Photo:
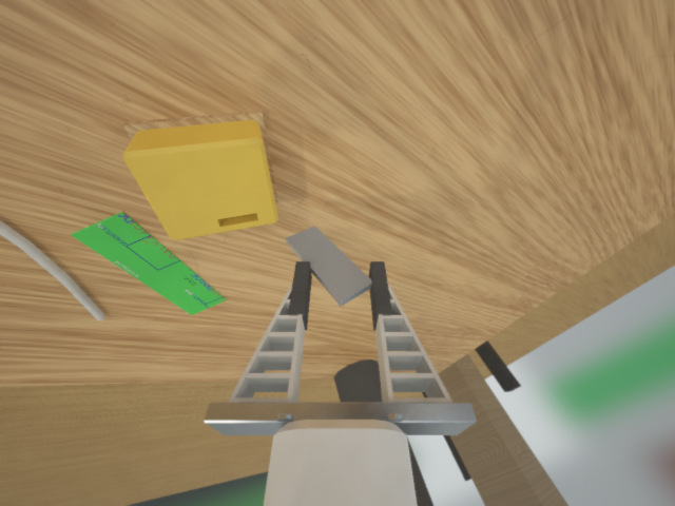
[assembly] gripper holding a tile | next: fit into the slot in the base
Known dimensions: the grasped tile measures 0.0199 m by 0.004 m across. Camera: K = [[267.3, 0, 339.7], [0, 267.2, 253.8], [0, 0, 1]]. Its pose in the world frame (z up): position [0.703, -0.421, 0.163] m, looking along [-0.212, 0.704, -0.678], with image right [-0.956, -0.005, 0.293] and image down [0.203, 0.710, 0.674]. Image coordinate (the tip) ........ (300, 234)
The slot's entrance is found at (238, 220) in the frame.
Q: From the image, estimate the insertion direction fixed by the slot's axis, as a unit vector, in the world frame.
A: [0.00, 0.00, -1.00]

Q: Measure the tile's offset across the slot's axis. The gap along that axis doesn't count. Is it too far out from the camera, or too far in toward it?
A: Too far out from the camera, 12 mm.

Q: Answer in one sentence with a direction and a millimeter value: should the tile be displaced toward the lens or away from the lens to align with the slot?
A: It should be displaced 12 mm toward the lens.

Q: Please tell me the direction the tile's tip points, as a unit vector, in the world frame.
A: [0.31, 0.02, -0.95]

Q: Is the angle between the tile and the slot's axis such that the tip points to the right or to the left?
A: Left

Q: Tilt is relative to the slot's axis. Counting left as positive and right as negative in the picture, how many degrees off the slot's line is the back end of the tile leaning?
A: -18.3°

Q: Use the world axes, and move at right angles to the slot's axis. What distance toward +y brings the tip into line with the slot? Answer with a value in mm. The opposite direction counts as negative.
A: -13

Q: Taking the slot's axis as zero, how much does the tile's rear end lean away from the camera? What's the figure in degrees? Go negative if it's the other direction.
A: -1.6

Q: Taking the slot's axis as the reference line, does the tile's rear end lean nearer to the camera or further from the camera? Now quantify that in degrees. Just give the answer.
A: 1.6° nearer

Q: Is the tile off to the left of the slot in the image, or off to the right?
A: It's off to the right.

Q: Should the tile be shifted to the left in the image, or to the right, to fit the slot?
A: It should be shifted to the left.

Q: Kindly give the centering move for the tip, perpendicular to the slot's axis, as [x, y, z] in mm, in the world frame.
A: [32.7, -12.9, 0.0]

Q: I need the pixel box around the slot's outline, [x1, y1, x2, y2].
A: [217, 213, 258, 226]

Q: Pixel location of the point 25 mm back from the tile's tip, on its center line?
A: (323, 257)

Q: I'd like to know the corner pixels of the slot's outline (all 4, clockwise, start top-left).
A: (217, 219), (256, 213), (258, 220), (220, 226)

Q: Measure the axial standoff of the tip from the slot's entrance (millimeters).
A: 7

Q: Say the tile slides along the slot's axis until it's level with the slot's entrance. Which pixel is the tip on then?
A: (298, 227)

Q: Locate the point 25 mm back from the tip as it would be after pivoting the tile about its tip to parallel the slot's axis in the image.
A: (309, 263)
